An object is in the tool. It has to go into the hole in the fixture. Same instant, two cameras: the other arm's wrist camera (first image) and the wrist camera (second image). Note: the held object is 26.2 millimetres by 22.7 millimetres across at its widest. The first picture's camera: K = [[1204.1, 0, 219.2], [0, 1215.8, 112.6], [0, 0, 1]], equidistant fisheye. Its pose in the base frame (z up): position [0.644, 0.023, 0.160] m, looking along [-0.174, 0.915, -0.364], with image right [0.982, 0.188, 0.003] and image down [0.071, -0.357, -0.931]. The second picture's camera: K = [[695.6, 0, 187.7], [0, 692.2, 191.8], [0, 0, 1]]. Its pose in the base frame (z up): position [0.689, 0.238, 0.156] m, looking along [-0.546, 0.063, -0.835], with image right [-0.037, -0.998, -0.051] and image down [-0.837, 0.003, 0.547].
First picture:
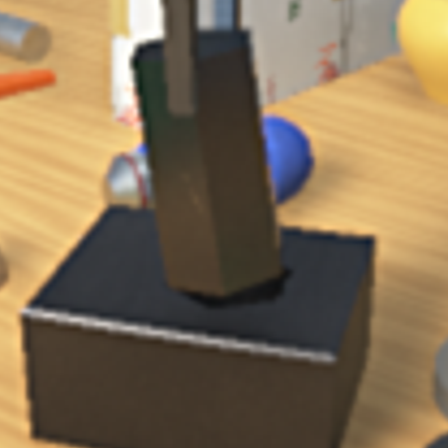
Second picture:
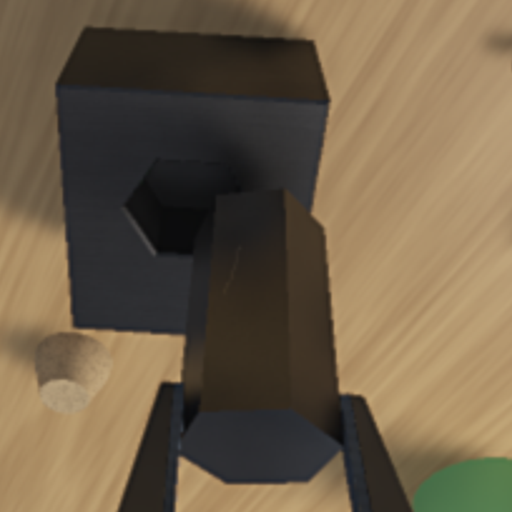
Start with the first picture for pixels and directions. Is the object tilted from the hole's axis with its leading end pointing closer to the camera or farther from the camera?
closer

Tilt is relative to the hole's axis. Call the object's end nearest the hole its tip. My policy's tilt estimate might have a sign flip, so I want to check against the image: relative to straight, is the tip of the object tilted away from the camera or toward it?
The tip is tilted toward the camera.

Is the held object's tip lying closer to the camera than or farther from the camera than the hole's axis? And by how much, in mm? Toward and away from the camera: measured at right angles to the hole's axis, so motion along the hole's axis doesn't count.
closer, 14.6 mm

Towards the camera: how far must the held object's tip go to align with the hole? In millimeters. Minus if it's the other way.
-14.6

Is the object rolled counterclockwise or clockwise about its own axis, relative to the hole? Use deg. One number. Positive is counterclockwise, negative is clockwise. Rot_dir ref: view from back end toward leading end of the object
14
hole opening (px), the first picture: (229, 275)
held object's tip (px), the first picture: (226, 266)
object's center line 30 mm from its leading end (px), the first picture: (203, 125)
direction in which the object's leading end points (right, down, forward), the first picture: [0.14, 0.94, 0.30]
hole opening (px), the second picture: (189, 212)
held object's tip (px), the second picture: (258, 233)
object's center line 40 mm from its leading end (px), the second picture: (256, 413)
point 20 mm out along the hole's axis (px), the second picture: (184, 271)
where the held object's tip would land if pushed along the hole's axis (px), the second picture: (257, 204)
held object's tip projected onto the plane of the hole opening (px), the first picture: (225, 310)
